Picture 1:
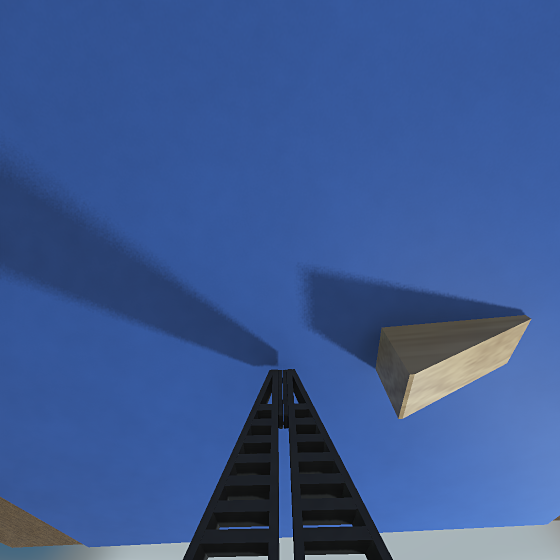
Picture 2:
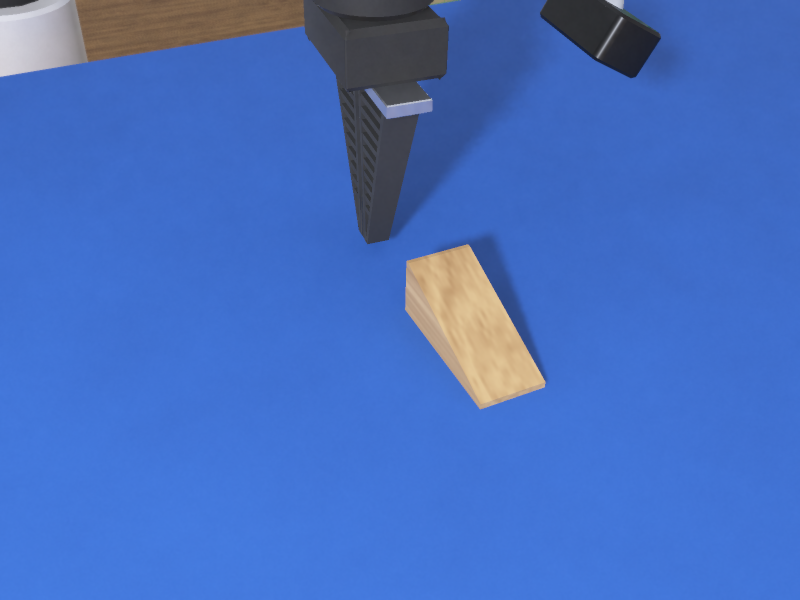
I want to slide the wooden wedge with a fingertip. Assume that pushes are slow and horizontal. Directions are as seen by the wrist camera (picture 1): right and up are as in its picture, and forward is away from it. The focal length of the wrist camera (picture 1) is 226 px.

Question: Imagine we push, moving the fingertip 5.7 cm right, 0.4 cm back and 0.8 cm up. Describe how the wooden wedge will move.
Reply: It slides along with almost no turn.
